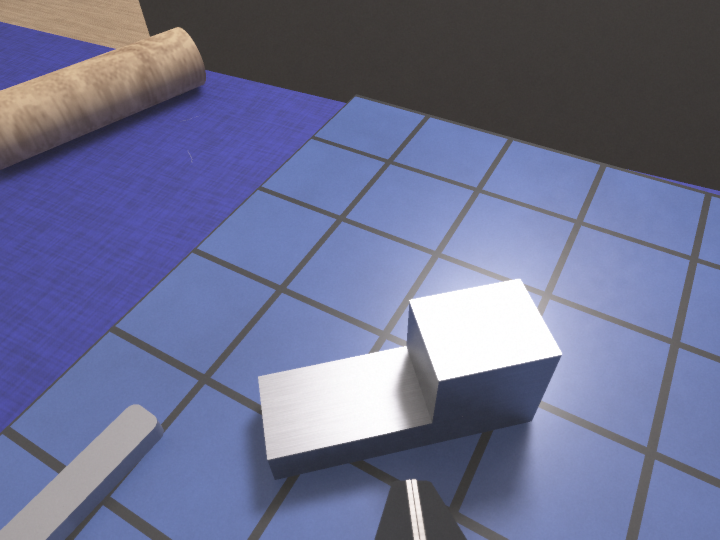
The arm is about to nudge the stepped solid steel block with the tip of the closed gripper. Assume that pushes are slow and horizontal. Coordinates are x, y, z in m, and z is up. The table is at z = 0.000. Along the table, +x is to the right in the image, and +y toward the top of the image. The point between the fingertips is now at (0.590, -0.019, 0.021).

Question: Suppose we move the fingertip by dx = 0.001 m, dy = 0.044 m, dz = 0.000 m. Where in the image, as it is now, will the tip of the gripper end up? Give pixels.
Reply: (405, 349)

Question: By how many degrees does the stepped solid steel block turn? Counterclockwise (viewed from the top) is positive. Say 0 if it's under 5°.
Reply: 0
